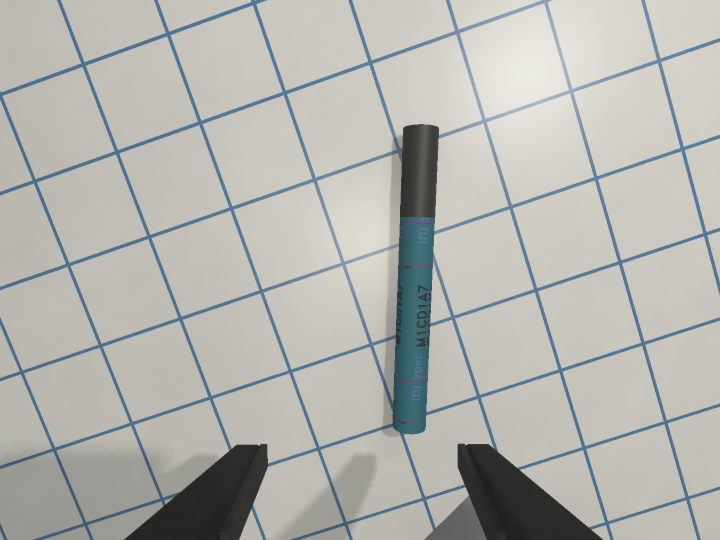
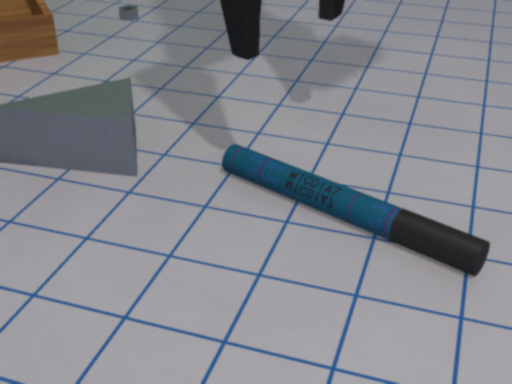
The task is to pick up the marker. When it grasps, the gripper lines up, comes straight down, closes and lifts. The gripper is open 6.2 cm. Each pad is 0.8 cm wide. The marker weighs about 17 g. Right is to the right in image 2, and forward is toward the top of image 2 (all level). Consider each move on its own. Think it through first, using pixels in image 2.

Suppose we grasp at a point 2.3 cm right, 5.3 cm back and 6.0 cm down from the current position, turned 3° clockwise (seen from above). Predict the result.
Open fingertips: [301, 225] and [375, 171]
Their height above the table: 1.4 cm
Way in: clear.
The fingers overlap it by 0.2 cm from their tips.
They meet a corner or a slope.
That's too steep for friction to hold.
Answer: It slips out of the fingers as they lift.

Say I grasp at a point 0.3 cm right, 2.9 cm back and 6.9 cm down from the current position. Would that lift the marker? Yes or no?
Open fingertips: [259, 213] and [327, 162]
Their height above the table: 0.5 cm
Way in: clear.
The fingers overlap it by 1.1 cm from their tips.
Width at the pads: 1.6 cm
Once gripped, the pads press on it head-on.
Weight: about 17 g
Center of mass: [342, 202], 3.0 cm horizontally from the middle of where it's gripped
The pads can hold that.
Answer: Yes

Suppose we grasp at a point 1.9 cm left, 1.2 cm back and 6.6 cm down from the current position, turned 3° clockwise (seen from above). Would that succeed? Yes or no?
Open fingertips: [213, 189] and [289, 144]
Their height above the table: 0.8 cm
Way in: clear.
The fingers overlap it by 0.9 cm from their tips.
Width at the pads: 1.5 cm
Once gripped, the pads press on it head-on.
Weight: about 17 g
Center of mass: [342, 202], 5.7 cm horizontally from the middle of where it's gripped
The pads can hold that.
Answer: Yes

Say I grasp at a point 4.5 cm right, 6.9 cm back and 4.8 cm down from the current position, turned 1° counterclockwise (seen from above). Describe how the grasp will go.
Open fingertips: [364, 225] and [426, 165]
Their height above the table: 2.6 cm
Way in: clear.
Between the pads: nothing. They close 0.9 cm short of it.
Answer: The fingers miss it, and close on air.

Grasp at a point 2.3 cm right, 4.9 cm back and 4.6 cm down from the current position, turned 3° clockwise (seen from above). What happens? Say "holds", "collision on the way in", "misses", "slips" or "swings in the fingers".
Open fingertips: [302, 195] and [377, 143]
Their height above the table: 2.7 cm
Way in: clear.
Between the pads: nothing. They close 1.1 cm short of it.
Answer: misses

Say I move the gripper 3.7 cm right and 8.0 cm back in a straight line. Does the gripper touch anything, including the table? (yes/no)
Path of the gripper's tip: [291, 35] to [395, 103]
Height above the table: 7.4 cm to 7.4 cm
Nothing is in the way.
Answer: no

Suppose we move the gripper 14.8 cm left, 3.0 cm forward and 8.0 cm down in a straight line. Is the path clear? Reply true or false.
Path of the gripper's tip: [291, 35] to [36, 149]
Height above the table: 7.4 cm to -0.6 cm
After 8.7 cm, a finger hits the triangular steel block at [101, 117].
Answer: false
